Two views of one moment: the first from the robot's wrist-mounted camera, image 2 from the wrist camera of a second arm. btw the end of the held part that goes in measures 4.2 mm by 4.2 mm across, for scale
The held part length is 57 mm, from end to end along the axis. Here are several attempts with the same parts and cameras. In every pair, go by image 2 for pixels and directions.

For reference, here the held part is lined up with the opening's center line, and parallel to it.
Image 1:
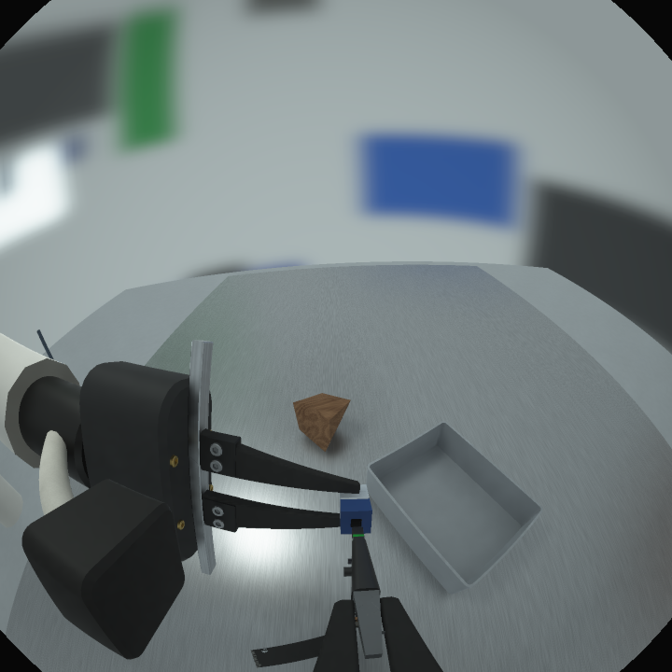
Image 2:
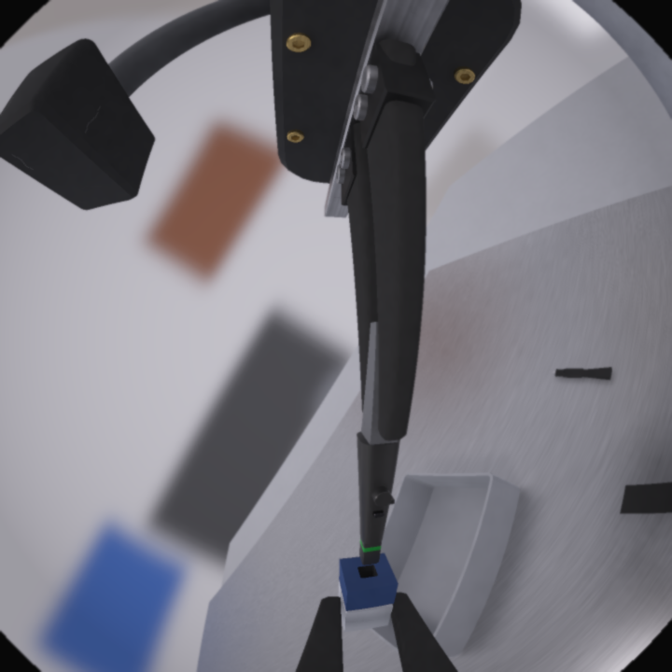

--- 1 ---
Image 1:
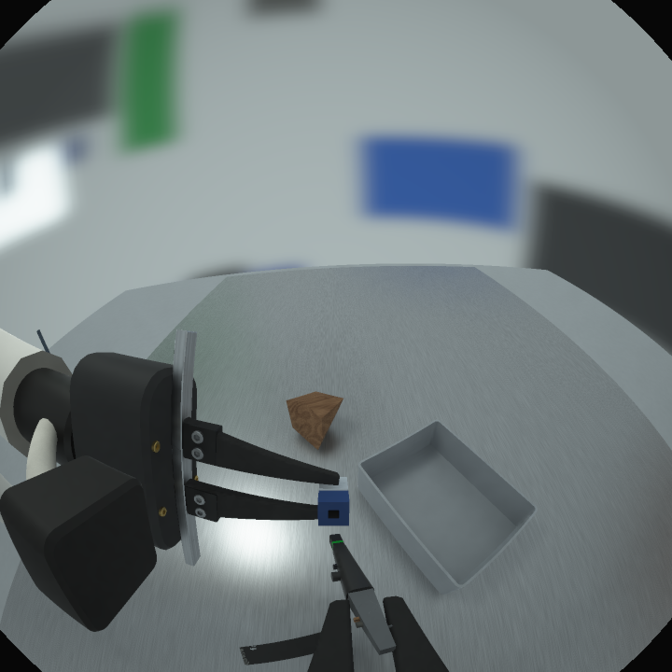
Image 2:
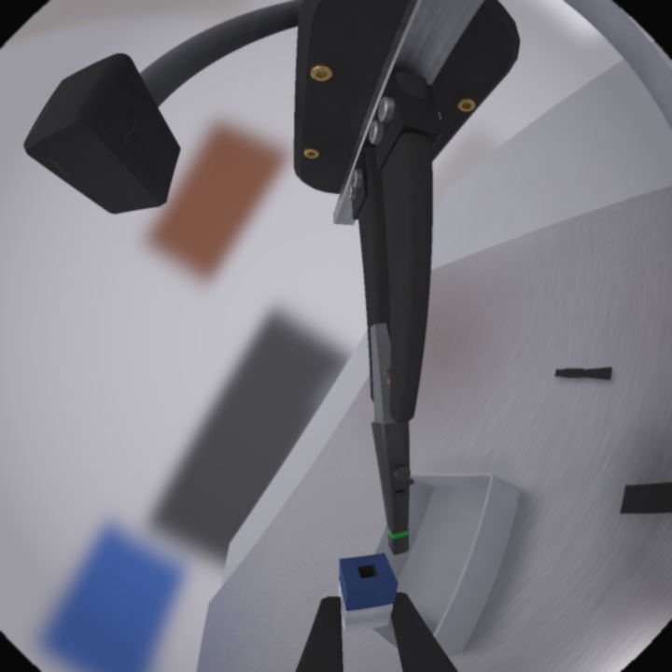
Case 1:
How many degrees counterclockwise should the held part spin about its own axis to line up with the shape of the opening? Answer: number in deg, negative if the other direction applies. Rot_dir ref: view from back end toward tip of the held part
0

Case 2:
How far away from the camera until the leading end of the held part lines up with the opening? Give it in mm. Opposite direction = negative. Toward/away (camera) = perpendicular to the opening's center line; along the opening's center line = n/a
-3.1

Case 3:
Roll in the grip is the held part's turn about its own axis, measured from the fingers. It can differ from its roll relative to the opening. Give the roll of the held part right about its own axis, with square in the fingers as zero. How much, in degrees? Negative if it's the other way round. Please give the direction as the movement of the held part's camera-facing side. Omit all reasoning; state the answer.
0

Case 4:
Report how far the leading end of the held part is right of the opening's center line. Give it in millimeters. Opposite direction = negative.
+7.1

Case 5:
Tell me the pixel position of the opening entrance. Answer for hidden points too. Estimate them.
(367, 571)
